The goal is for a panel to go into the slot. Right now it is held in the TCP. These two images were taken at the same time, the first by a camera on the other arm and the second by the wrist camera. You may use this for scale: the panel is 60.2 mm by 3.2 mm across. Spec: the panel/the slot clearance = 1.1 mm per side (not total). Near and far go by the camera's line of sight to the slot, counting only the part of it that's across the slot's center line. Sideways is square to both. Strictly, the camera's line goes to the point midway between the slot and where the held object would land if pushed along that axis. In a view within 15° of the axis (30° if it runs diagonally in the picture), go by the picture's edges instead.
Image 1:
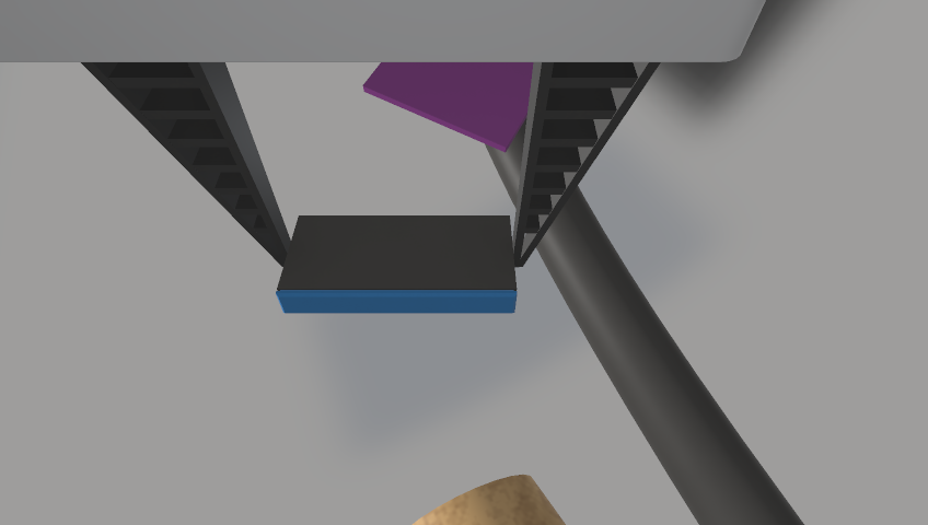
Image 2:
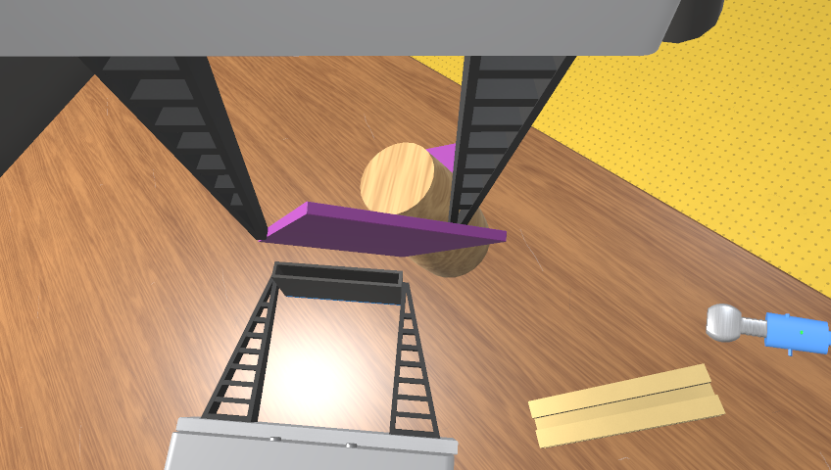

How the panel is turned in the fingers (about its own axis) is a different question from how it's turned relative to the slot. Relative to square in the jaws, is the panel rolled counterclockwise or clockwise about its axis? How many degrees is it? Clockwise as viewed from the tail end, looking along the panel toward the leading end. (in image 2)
clockwise, 4°

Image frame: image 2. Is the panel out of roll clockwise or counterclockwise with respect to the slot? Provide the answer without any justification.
counterclockwise

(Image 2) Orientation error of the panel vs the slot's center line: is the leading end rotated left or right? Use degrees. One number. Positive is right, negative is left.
-18

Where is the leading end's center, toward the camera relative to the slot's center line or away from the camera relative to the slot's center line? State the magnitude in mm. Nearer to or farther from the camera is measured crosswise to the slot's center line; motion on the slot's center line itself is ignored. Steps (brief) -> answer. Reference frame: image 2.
Image 2: leading end at [335, 246], slot at [337, 274]
Image 1: leading end at [432, 118], slot at [405, 225]
Let g be the gap along the axis, d the offset away from image 2's camera, and s the offset to the right in image 2
s ≈ 3.5 mm
In image 2 it looks 10.7 mm out along the axis: 0.38 g + 0.92 d - 0.02 s = 10.7
In image 1 it looks 40.4 mm out along the axis: 0.69 g - 0.69 d - 0.22 s = 40.4
Solving: g = 50.5 mm, d = -9.2 mm
Answer: toward, 9.2 mm

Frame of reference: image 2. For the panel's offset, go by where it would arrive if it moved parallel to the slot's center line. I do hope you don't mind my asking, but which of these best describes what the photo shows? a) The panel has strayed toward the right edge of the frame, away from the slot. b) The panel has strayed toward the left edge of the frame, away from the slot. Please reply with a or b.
a

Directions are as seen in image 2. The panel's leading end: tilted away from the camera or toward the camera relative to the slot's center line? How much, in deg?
away, 27°

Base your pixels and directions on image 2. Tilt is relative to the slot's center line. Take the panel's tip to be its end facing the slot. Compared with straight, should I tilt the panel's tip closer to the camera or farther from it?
Closer to the camera.
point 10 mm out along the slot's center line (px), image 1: [407, 204]
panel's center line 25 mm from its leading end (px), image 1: [463, 73]
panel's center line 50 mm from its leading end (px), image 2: [385, 232]
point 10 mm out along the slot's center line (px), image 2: [334, 266]
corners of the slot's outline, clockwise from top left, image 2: [277, 264], [399, 273], [398, 283], [275, 274]
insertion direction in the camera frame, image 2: [0.00, 0.42, 0.91]
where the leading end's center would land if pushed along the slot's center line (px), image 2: [349, 287]
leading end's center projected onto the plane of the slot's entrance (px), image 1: [427, 209]

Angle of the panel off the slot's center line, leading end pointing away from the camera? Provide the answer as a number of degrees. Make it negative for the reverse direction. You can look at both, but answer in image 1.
+20

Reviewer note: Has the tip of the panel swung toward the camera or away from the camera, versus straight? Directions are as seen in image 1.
The tip has swung 20° away from the camera.
